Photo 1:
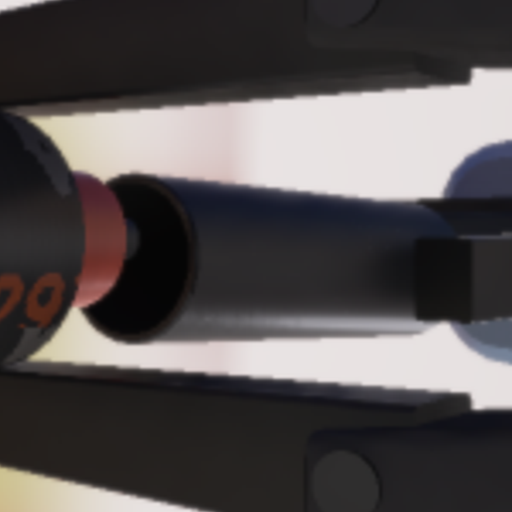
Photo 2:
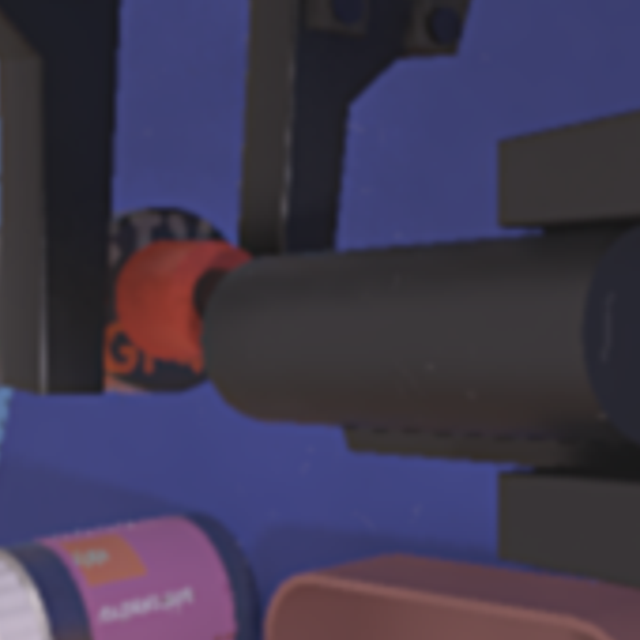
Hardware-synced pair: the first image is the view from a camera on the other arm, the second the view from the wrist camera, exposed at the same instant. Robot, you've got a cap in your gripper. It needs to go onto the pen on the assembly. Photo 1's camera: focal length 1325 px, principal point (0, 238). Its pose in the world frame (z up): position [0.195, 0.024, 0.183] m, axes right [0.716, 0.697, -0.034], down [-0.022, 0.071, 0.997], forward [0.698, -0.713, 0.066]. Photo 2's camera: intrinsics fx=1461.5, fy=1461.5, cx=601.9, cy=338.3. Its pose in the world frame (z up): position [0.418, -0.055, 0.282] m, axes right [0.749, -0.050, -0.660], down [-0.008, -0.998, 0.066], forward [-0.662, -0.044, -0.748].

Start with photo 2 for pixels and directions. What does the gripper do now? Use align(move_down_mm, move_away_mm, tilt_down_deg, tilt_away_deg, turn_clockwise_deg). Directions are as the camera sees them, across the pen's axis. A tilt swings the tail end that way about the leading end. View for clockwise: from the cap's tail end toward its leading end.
align(-4.5, 2.1, 0, 2, 0)
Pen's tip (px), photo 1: (121, 238)
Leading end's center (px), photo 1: (128, 258)
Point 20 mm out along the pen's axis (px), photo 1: (248, 238)
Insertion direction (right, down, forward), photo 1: [-0.72, 0.00, -0.70]
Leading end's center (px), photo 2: (273, 339)
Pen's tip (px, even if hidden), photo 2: (253, 296)
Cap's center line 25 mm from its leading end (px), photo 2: (428, 337)
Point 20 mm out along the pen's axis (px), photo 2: (372, 290)
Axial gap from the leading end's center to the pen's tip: 6.4 mm
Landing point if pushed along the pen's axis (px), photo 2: (237, 339)
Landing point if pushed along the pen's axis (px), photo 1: (84, 259)
